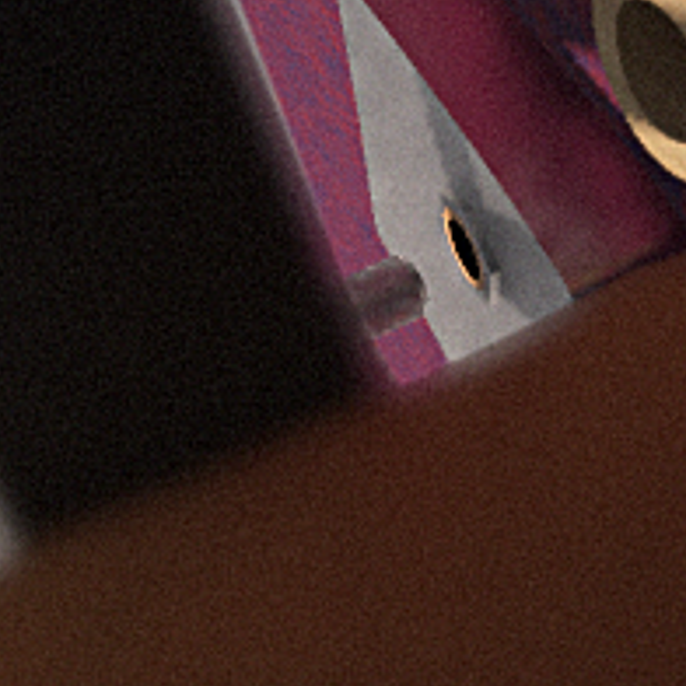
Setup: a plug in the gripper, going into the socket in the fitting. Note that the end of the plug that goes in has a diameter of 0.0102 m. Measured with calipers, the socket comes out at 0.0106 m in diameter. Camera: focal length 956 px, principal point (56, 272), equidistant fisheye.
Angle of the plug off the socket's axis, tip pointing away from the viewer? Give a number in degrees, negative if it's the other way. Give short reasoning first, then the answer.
If it were straight, the plug would be seen about 78° from end-on
It's seen about 76° from end-on
Its back end leans 78 - 76 = 2° toward the viewer, so its tip points away from the viewer
Answer: 2

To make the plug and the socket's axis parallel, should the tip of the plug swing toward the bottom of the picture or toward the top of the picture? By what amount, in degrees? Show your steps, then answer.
Tip at (417, 281)
10 mm back along its center line: (359, 308)
If it were straight, that would be at (358, 308)
The difference has a component of 1.0 px toward the bottom of the picture
At about 6.65 px/mm, that's 1.0 / 6.65 = 0.2 mm
Its back end leans asin(0.2 / 10) = 1° that way, so its tip points toward the top of the picture
Answer: 1 degree down

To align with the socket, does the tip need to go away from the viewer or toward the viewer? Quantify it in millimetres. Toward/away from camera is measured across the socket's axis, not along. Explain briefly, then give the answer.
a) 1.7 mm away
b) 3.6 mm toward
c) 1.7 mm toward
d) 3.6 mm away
Tip at (417, 281), socket at (464, 249)
Gap along the axis ≈ 9.9 mm
Pushed straight in, it lands at (473, 255)
Its miss has a component of 6.0 px toward the viewer
Scale that way ≈ 1.65 px/mm
Offset = 6.0 / 1.65 = 3.6 mm
Answer: d
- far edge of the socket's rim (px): (456, 252)
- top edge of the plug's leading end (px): (407, 260)
